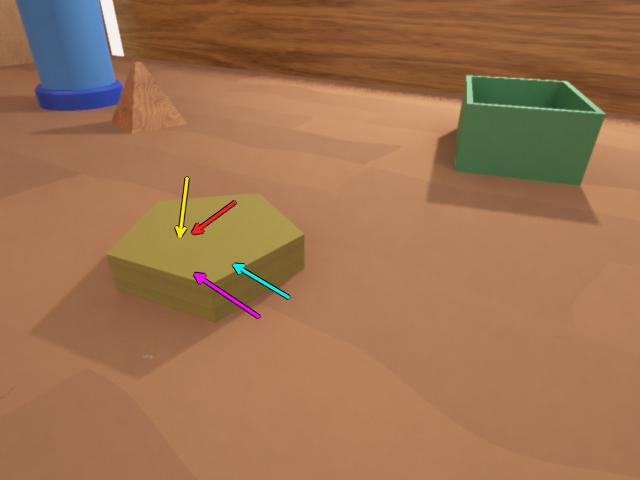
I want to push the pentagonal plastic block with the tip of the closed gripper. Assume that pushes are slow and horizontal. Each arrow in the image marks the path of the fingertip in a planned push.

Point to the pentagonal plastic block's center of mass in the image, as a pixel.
[212, 246]
